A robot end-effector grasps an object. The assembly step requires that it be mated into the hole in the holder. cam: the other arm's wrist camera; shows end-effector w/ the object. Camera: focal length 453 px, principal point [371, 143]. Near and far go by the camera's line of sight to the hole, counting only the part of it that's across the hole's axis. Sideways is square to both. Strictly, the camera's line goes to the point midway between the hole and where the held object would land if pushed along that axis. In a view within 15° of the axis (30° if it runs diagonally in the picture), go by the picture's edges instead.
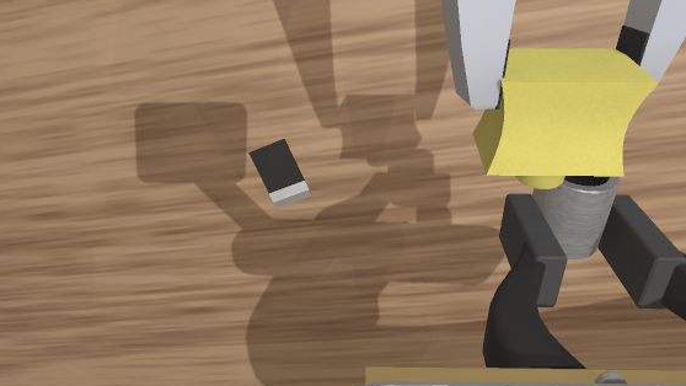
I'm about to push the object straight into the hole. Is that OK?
No. Swing the object's tail end 3° away from the viewer, pivoting on its tip. Move the object 10.1 mm to the right and 8.8 mm away from the viewer. Then guide it straight in.
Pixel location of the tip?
[537, 174]
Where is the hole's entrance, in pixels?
[579, 170]
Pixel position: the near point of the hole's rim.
[576, 182]
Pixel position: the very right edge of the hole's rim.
[606, 176]
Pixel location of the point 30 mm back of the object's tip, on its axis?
[561, 74]
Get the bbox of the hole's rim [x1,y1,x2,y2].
[552, 156, 606, 184]
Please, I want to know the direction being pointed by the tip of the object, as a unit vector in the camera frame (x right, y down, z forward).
[0.01, 0.84, 0.54]
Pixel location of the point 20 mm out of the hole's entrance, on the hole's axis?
[597, 106]
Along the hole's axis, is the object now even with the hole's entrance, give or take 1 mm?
Yes
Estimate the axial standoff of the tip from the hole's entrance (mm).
0.5 mm
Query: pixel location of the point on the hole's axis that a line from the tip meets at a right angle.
[579, 168]
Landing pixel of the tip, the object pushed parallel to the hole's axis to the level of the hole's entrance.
[537, 176]
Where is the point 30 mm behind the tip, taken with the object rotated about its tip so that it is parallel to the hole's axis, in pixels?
[561, 72]
